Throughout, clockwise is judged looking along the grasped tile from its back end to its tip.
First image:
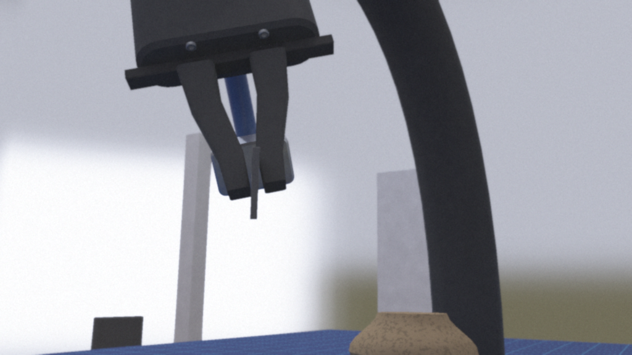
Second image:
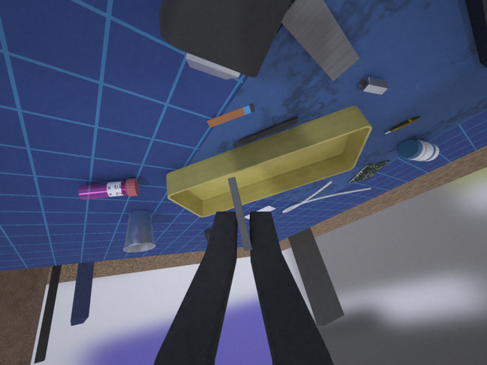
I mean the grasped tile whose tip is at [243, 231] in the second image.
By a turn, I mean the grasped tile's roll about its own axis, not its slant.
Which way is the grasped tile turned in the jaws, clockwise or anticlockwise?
anticlockwise
